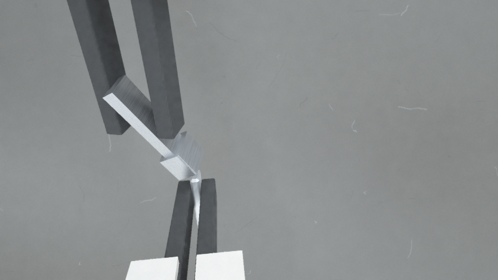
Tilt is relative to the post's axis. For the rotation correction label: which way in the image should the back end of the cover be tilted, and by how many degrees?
Right, 29°
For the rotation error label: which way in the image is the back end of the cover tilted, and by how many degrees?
Left, 29°
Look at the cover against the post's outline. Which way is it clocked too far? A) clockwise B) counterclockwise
A
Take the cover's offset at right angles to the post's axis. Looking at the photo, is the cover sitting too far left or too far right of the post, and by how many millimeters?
Too far left, 0.8 mm
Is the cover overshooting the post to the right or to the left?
left
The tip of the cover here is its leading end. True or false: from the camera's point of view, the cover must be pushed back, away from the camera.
True
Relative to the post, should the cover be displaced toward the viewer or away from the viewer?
Away from the viewer
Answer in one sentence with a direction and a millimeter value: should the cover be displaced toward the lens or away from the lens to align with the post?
It should be displaced 6.3 mm away from the lens.
